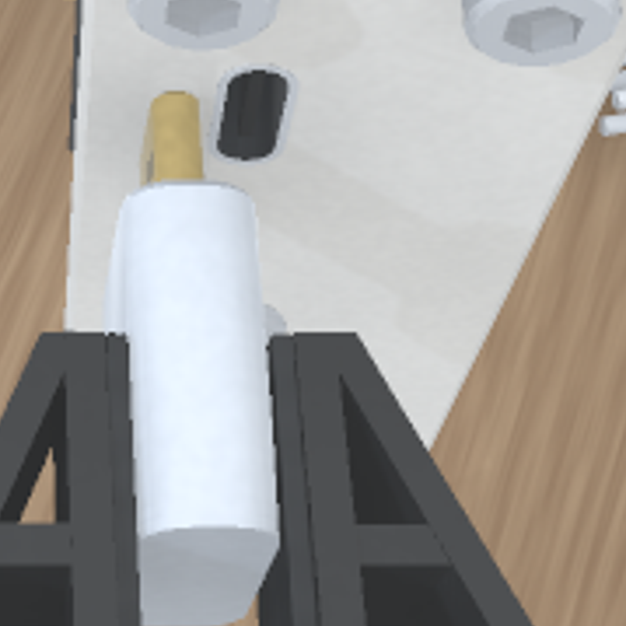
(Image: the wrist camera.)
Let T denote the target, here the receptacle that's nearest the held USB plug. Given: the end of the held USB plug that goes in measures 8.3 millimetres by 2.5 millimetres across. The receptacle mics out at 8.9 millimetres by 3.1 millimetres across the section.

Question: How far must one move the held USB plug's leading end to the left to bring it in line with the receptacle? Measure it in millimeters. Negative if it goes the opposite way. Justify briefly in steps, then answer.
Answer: Tip at (168, 130), receptacle at (252, 116)
Gap along the axis ≈ 0.2 mm
Pushed straight in, it lands at (168, 126)
Its miss has a component of 83.6 px to the left
Scale that way ≈ 19.36 px/mm
Offset = 83.6 / 19.36 = 4.3 mm
=> -4.3
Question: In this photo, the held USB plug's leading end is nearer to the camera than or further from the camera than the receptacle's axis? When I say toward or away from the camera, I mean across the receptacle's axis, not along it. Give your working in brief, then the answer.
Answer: Tip at (168, 130), receptacle at (252, 116)
Gap along the axis ≈ 0.2 mm
Pushed straight in, it lands at (168, 126)
Its miss has a component of 11.0 px further from the camera
Scale that way ≈ 10.13 px/mm
Offset = 11.0 / 10.13 = 1.1 mm
=> further
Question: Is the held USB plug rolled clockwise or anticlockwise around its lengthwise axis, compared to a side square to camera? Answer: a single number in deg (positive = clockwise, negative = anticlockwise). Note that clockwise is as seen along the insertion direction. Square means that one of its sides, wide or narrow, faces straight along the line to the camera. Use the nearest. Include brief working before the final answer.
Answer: Across its tip, its midline runs from (144, 130) to (191, 130)
Square to the camera, that would run from (144, 132) to (192, 129)
So it's rolled about 8° clockwise
=> 8
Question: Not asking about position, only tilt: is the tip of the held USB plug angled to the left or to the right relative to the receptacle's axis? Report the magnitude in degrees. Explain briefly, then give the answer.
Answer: Tip at (168, 130)
20 mm back along its center line: (188, 488)
If it were straight, that would be at (156, 487)
The difference has a component of 32.5 px to the right
At about 20.91 px/mm, that's 32.5 / 20.91 = 1.6 mm
Its back end leans asin(1.6 / 20) = 5° that way, so its tip points to the left
=> left, 5°
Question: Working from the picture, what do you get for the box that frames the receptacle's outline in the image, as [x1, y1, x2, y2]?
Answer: [217, 69, 288, 159]
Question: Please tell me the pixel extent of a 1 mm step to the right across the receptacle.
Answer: 19.5
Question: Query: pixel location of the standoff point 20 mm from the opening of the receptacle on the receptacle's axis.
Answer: (247, 477)
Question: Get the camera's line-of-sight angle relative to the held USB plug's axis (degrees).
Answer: 59°
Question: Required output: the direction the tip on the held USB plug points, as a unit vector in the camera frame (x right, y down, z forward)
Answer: [-0.01, -0.90, 0.43]
